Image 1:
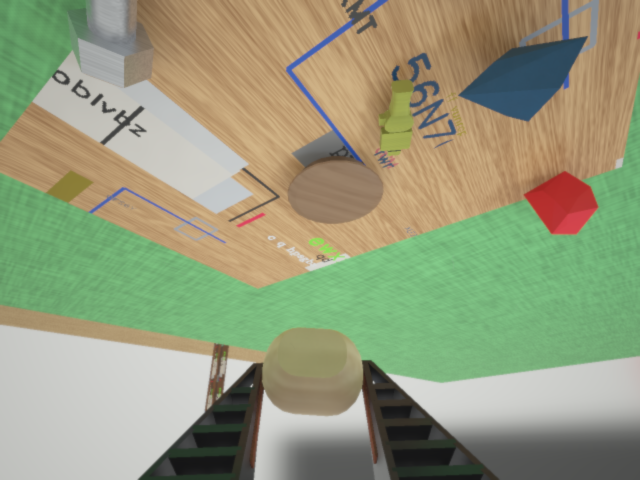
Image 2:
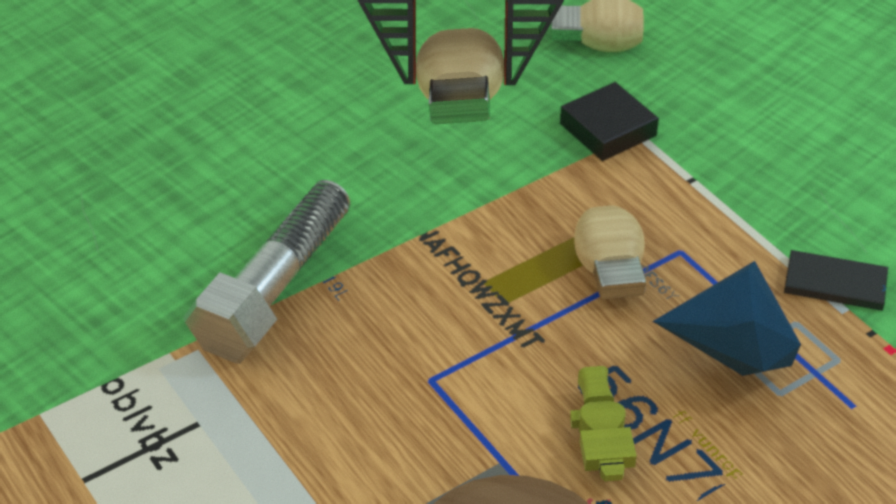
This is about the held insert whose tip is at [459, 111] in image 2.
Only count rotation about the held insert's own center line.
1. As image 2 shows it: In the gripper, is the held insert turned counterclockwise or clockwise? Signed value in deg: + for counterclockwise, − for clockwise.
5

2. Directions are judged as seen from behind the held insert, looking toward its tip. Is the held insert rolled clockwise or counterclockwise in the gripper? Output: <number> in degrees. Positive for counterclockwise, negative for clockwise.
-5

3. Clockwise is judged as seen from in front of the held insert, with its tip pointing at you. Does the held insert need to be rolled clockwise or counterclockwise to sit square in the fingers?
clockwise
